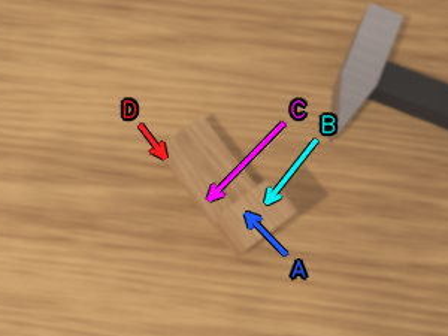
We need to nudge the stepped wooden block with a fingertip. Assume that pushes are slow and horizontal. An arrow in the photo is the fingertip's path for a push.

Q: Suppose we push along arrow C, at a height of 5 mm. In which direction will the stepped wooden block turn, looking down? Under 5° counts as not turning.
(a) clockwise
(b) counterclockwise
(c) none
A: b
